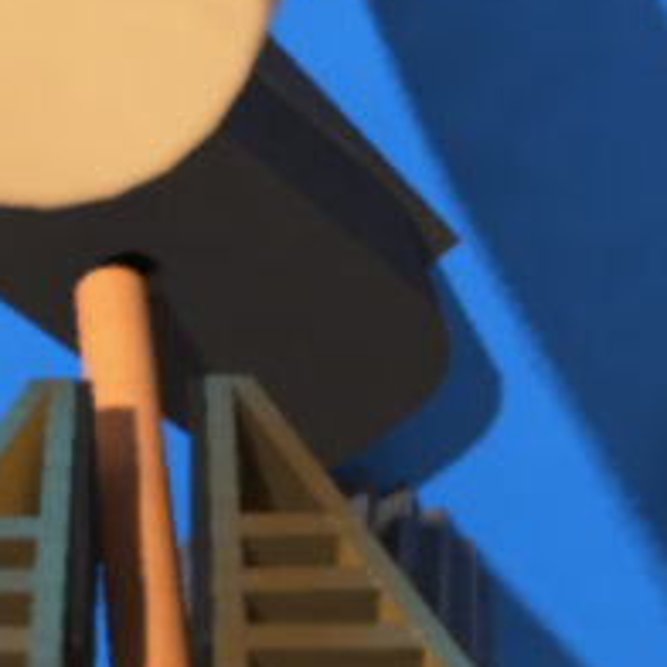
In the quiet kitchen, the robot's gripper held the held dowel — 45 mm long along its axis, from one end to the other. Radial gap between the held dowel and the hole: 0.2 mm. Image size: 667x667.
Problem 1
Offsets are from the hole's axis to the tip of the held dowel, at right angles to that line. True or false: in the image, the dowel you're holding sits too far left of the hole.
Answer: True
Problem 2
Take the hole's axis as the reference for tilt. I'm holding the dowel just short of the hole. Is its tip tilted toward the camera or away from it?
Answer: Toward the camera.
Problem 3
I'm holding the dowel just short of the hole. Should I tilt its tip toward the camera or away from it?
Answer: Away from the camera.
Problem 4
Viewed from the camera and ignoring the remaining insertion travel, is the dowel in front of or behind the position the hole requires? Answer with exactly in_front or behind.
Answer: in_front
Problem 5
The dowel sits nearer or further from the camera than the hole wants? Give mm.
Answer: Nearer, 2.1 mm.
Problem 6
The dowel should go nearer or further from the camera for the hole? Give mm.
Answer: Further, 2.1 mm.
